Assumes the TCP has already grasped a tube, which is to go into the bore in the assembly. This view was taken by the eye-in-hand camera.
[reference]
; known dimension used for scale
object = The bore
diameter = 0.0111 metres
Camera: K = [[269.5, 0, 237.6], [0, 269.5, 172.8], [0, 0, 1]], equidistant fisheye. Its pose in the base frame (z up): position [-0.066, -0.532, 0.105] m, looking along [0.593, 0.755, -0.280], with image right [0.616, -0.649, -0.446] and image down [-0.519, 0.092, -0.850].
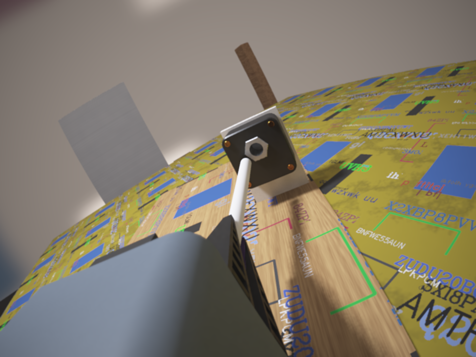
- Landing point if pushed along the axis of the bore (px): (246, 161)
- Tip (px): (246, 163)
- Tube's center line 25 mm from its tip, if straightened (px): (242, 174)
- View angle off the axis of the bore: 17 degrees

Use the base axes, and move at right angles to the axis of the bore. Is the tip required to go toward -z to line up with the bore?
No

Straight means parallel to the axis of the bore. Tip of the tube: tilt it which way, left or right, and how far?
2° to the right
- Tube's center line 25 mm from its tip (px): (243, 176)
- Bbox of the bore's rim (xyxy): [249, 142, 263, 156]

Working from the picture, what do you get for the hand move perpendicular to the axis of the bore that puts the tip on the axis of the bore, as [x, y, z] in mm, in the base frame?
[6.7, -9.4, 5.9]
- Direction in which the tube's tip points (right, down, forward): [0.10, -0.42, 0.90]
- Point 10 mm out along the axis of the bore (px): (255, 153)

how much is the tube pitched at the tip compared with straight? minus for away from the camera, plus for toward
+3°

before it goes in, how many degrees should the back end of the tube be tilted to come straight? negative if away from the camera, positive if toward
+3°

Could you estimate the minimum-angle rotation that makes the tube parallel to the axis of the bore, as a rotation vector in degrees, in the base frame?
[-2, 3, 0]
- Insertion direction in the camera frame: [0.13, -0.37, 0.92]
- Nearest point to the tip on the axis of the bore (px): (256, 150)
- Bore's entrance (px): (256, 149)

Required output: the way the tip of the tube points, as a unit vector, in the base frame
[0.81, 0.58, 0.06]

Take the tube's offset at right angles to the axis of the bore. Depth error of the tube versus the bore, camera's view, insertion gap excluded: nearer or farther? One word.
farther

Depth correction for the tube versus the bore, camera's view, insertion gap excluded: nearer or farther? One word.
nearer
